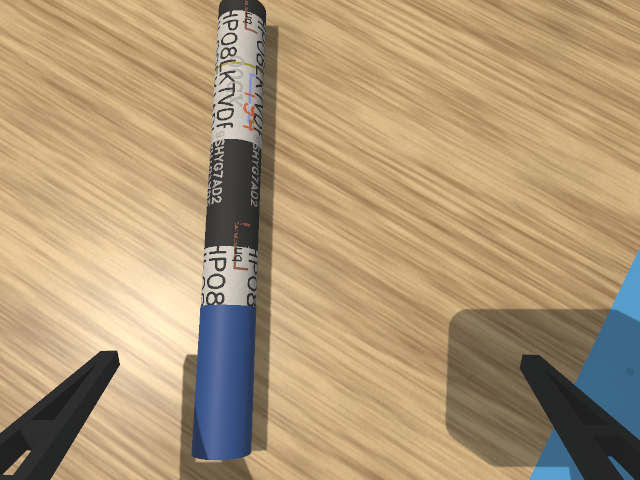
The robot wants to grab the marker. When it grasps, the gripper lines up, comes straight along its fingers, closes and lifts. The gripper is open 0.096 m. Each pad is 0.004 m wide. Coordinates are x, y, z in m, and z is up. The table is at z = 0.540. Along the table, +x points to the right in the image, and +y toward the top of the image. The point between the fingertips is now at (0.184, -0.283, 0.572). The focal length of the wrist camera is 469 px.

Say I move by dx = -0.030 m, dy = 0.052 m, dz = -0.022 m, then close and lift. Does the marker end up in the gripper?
Yes

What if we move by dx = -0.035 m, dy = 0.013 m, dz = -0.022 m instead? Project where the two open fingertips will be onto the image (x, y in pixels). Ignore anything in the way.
(34, 310) and (363, 313)
